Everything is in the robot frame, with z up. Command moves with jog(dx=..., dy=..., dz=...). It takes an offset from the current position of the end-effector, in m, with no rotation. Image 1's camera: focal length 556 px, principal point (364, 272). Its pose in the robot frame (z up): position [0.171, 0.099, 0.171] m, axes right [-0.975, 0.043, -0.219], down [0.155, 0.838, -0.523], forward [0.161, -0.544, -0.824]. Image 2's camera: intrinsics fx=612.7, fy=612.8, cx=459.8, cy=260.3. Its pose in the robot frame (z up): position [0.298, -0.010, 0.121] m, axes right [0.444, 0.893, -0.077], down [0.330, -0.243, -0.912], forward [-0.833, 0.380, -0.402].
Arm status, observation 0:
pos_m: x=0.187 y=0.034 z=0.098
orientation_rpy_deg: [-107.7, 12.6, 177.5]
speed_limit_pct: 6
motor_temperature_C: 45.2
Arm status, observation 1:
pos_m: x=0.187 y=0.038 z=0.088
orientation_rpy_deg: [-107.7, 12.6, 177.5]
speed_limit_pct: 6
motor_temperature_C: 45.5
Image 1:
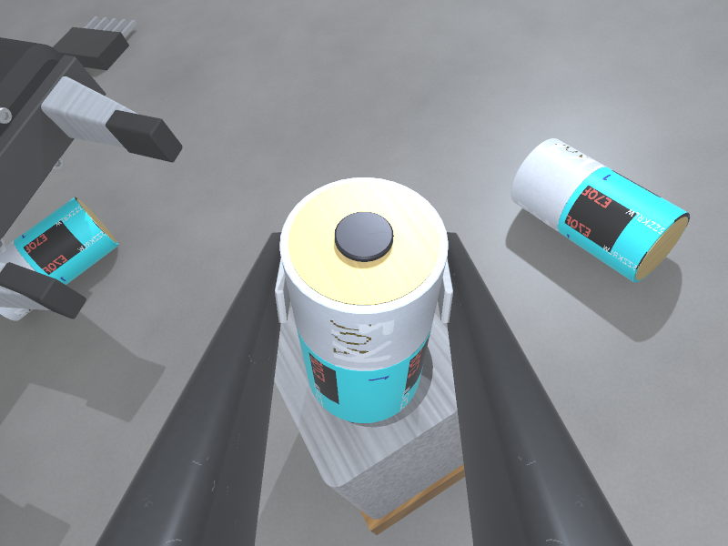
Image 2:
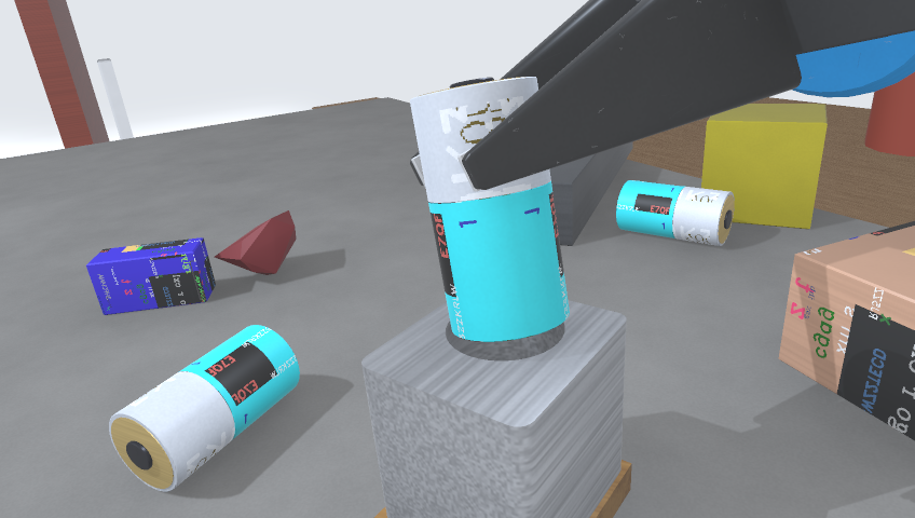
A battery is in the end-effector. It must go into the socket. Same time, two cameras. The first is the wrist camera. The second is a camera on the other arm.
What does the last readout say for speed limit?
6%
